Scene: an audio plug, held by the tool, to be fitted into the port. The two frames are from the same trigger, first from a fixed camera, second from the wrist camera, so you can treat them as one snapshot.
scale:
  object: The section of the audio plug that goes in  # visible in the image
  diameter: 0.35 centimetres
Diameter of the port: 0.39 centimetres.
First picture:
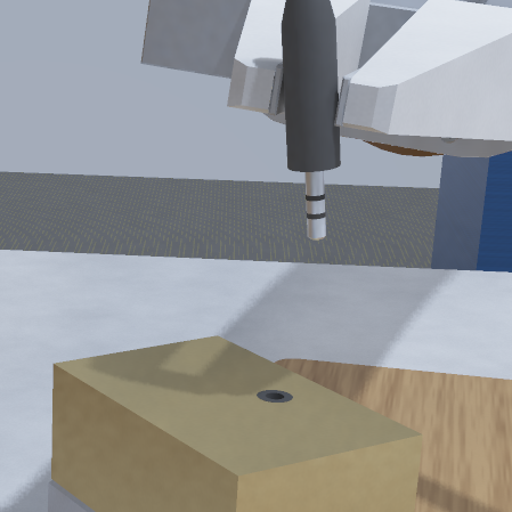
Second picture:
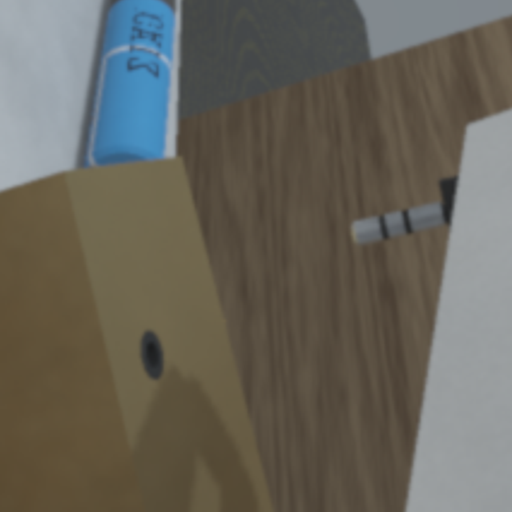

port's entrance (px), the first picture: (274, 396)
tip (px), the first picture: (316, 238)
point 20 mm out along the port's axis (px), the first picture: (281, 302)
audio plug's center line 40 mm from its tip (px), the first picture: (308, 25)
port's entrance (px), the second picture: (152, 354)
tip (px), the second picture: (353, 234)
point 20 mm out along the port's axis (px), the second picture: (274, 321)
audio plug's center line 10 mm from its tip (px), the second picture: (419, 219)
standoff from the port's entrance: 35.2 mm
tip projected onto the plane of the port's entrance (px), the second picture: (137, 296)
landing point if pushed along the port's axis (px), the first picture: (303, 410)

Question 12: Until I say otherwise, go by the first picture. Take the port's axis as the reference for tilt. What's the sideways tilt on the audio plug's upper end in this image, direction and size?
Left, 7°

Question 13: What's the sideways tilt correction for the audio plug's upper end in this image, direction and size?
Right, 7°

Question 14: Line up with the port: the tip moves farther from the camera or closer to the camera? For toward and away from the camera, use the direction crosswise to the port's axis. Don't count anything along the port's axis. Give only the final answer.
farther

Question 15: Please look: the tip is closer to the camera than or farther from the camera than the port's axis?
closer

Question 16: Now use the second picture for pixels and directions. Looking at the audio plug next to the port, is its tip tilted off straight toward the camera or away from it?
Its tip is tilted off toward the camera.
